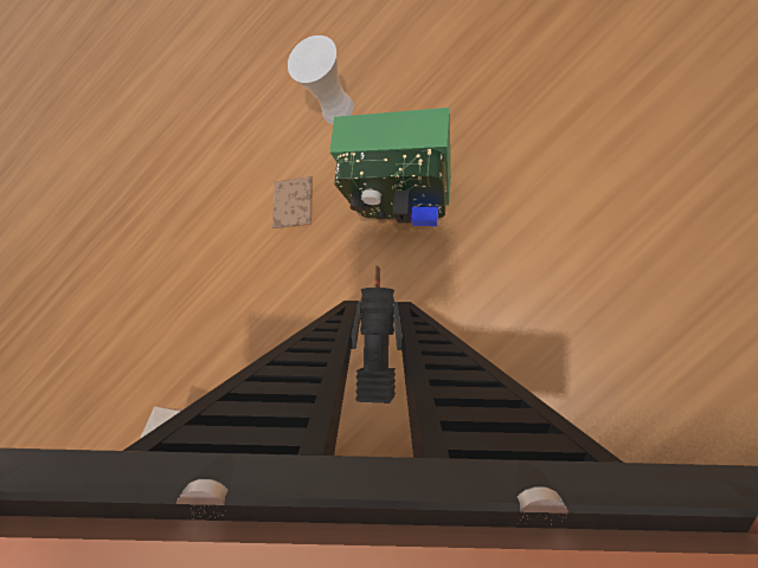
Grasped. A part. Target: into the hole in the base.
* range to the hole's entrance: 11.9 cm
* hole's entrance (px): [402, 218]
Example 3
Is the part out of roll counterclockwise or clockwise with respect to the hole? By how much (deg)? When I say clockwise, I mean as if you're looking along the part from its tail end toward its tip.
Can't tell exactly from this view: somewhere between 13° clockwise and 19° counterclockwise. I'd look again from closer, or from another side.
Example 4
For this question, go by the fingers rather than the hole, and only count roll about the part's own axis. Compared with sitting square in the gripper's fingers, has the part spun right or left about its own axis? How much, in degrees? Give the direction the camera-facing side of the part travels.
Unclear from this view: somewhere between 22° left and 10° right. I'd look again from closer, or from another side.
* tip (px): [377, 267]
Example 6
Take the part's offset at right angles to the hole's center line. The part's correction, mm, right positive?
7.1 mm
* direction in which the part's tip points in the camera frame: [0.01, -0.98, 0.17]
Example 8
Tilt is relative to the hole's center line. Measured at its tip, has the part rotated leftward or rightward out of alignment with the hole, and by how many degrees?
Leftward, 5°
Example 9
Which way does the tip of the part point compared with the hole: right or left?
Left
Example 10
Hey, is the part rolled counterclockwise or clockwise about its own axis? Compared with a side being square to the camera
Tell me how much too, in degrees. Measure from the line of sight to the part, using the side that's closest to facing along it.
Hard to tell from this view: probably between 17° clockwise and 15° counterclockwise. I'd look again from closer, or from another side.
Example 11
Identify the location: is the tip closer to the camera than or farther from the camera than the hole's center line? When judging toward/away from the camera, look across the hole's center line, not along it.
closer
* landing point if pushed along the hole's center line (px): [383, 207]
